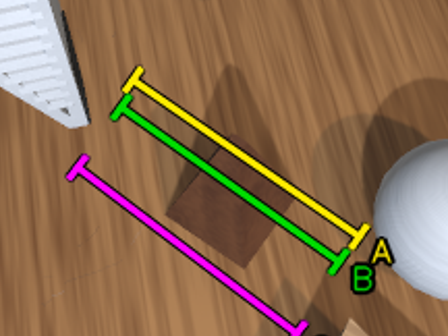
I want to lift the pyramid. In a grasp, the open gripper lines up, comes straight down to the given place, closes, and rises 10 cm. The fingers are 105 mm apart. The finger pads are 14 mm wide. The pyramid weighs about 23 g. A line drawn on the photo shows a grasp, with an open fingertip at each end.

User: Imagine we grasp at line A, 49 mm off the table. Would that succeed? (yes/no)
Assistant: yes
